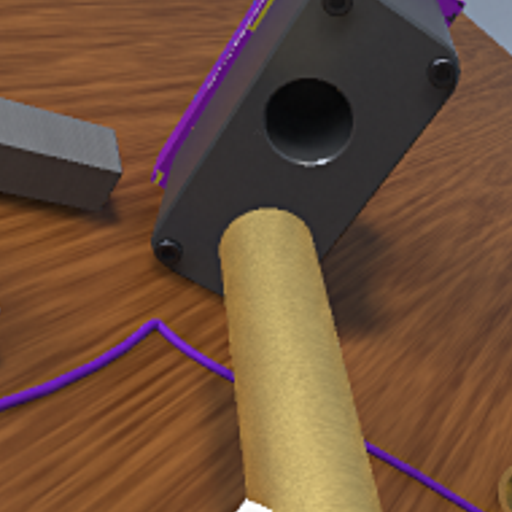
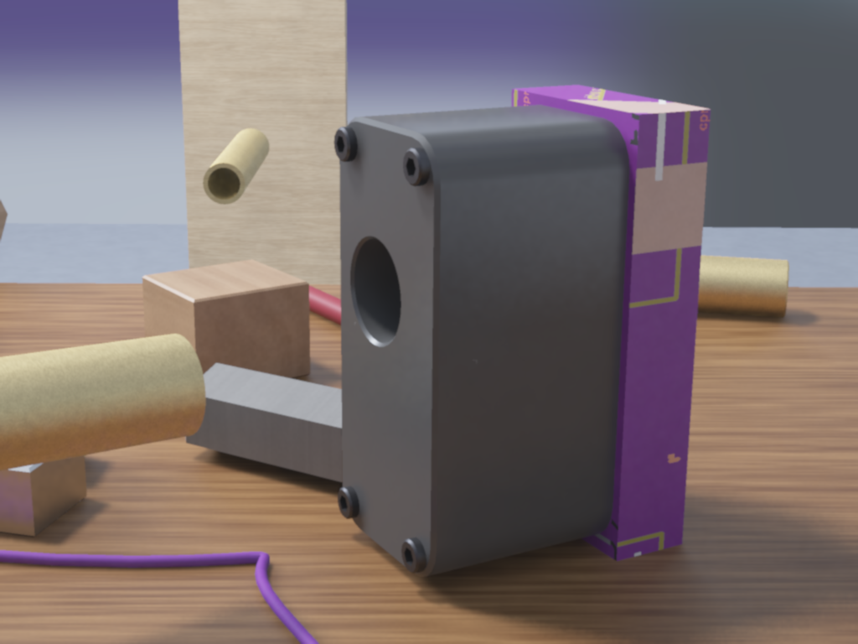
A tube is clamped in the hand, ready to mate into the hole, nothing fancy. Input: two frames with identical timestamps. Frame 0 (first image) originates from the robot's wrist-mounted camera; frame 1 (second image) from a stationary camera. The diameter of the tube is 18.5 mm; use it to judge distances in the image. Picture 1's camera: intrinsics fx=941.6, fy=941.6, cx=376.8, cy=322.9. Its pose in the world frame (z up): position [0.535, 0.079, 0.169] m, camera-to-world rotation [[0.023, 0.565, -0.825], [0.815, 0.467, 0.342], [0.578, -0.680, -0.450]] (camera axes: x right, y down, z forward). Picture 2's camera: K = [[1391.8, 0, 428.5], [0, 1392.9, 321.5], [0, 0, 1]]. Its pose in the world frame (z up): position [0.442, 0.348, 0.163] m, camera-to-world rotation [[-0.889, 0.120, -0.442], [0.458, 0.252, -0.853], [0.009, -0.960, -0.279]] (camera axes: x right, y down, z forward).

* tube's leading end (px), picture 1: x=266, y=249
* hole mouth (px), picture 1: x=308, y=122
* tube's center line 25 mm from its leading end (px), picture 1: x=280, y=325
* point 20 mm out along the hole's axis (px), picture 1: x=308, y=162
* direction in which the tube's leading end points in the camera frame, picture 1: [-0.19, -0.60, 0.77]
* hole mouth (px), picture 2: x=374, y=291
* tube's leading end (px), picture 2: x=180, y=384
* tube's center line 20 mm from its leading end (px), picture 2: x=74, y=401
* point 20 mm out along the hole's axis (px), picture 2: x=276, y=304
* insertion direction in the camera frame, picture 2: [0.87, -0.13, 0.47]
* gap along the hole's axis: 0.0383 m
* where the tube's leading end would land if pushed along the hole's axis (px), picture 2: x=371, y=354
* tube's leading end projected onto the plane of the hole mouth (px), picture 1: x=274, y=163
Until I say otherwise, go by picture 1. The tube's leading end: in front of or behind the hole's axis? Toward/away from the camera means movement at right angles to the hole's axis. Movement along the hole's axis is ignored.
behind
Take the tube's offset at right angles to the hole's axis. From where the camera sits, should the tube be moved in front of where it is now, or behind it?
in front
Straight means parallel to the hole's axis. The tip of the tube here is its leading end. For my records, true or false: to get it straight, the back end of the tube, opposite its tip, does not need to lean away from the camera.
True
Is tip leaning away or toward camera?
toward
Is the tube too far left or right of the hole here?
left
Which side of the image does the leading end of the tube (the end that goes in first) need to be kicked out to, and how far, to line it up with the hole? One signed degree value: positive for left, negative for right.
-8°
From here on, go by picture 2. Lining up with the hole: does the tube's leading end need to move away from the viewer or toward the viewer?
toward
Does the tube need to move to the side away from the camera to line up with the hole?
No
